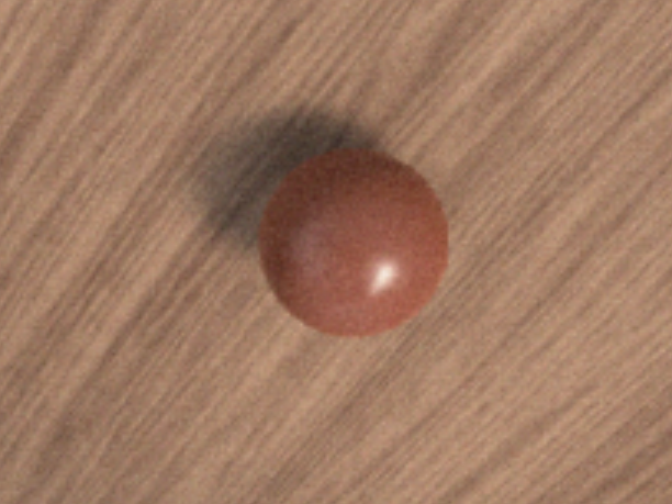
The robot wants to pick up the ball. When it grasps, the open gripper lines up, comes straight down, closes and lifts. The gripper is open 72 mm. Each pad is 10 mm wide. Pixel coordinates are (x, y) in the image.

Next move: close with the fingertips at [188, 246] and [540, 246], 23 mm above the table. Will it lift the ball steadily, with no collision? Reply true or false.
true
